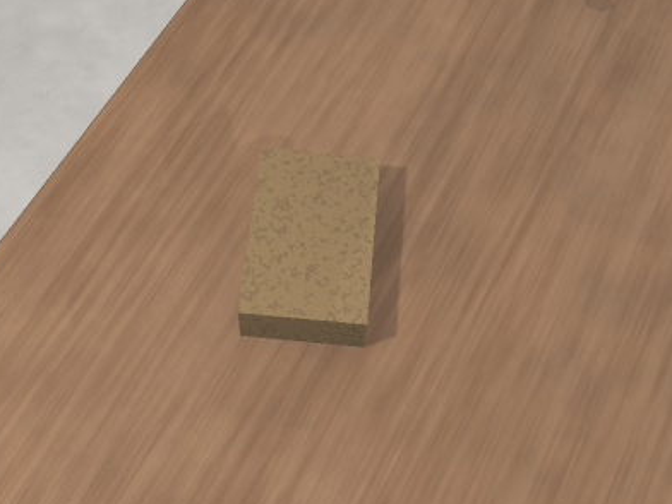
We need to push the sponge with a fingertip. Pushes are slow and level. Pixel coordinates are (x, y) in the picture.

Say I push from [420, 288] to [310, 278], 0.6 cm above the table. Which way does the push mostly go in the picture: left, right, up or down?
left

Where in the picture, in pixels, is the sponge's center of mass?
[311, 244]

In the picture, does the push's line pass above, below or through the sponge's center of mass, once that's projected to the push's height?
Below it

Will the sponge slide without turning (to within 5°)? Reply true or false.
false
